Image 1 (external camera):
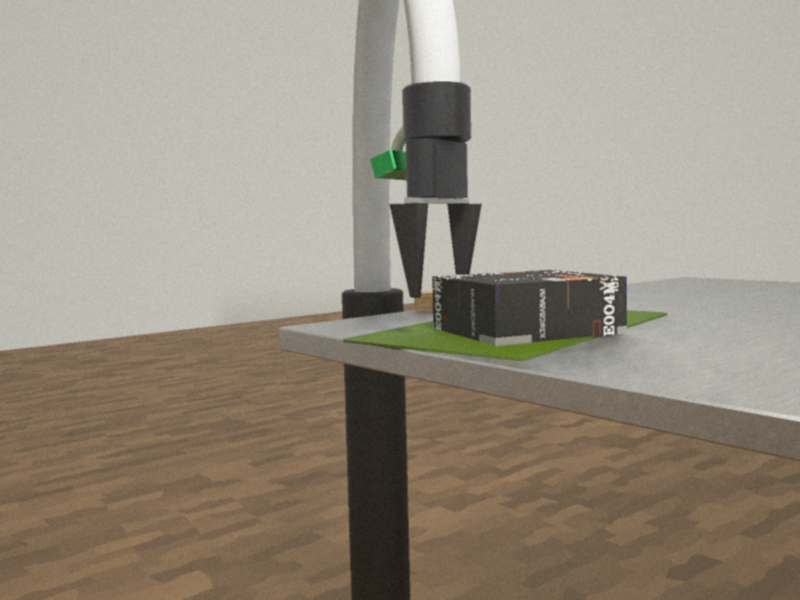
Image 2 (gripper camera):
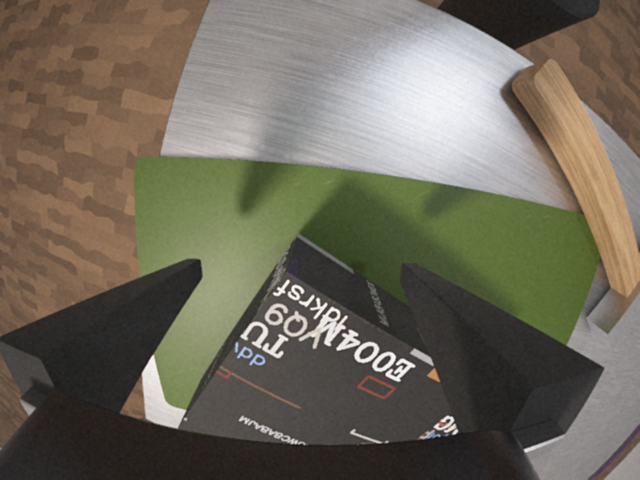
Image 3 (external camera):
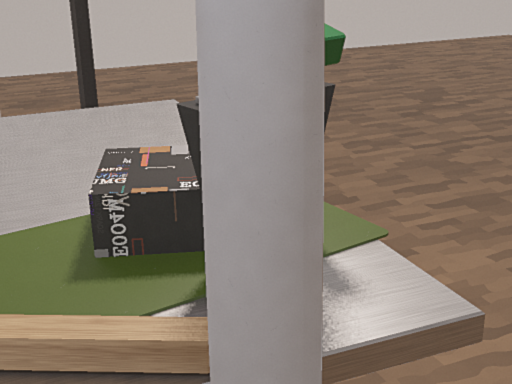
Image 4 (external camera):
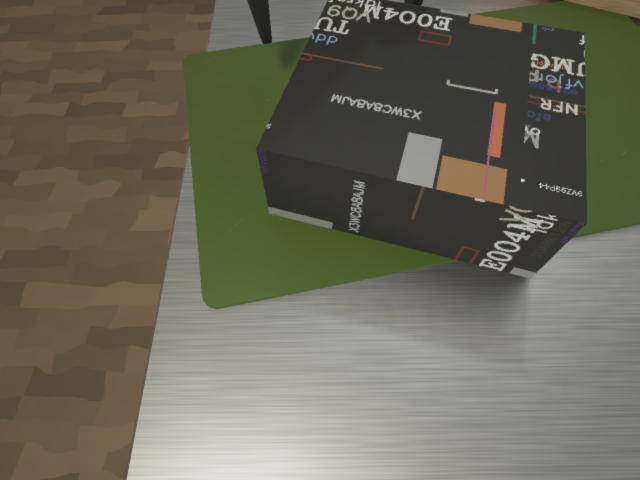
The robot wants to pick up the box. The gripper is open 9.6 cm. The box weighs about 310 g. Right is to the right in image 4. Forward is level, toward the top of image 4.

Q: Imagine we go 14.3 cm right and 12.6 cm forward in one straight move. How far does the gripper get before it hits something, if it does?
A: All the way
